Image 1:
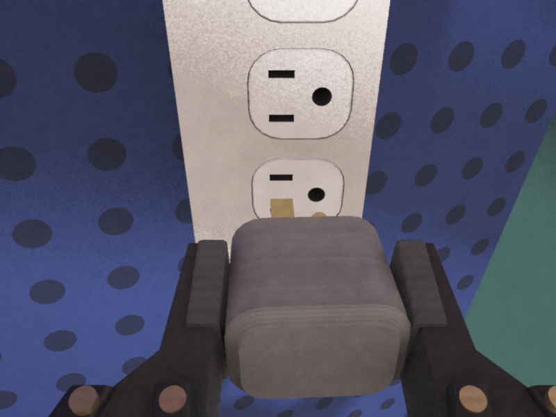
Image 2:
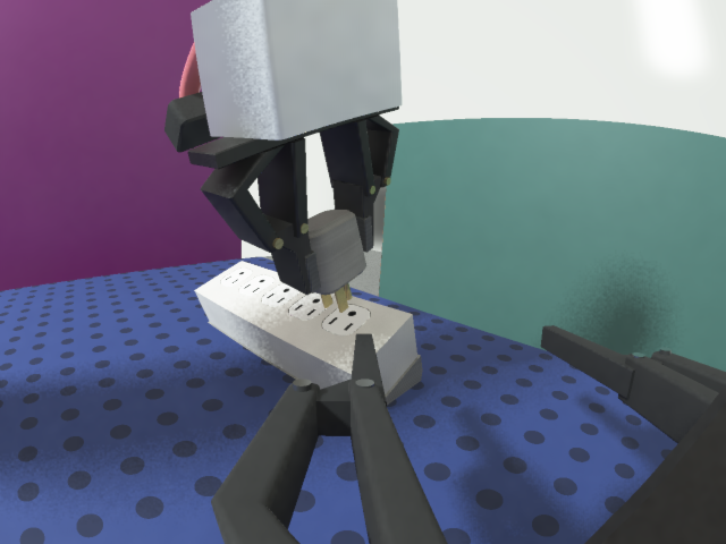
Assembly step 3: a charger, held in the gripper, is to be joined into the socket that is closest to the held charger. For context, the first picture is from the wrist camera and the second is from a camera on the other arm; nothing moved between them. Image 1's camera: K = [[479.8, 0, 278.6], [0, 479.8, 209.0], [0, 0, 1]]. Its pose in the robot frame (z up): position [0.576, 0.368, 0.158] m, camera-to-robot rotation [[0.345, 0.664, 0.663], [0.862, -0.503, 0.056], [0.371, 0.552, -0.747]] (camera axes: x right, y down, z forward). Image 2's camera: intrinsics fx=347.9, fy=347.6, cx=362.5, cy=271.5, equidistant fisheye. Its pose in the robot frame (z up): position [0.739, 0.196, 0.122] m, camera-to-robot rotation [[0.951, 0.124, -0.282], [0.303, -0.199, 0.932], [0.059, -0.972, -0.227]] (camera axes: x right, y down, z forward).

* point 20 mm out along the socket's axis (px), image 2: (338, 292)
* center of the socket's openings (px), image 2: (346, 318)
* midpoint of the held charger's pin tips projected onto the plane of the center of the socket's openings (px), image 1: (297, 195)
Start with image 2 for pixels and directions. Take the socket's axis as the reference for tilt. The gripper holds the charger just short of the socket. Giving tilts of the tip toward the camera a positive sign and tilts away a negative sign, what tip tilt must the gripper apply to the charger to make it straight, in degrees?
-4°
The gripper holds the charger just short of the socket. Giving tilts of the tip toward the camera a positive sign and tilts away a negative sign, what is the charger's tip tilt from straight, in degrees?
+4°
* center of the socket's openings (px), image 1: (297, 194)
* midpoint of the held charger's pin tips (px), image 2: (342, 303)
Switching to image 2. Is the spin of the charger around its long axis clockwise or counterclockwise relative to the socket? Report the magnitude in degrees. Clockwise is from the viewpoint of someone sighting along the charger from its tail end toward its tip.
0 degrees
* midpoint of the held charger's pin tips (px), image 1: (298, 218)
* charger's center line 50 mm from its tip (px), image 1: (317, 353)
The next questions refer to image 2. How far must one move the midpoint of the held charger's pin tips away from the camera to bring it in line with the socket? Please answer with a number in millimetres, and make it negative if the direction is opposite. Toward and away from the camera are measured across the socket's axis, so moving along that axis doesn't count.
+0.2
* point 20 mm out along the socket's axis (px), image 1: (299, 235)
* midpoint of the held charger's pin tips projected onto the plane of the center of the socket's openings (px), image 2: (346, 319)
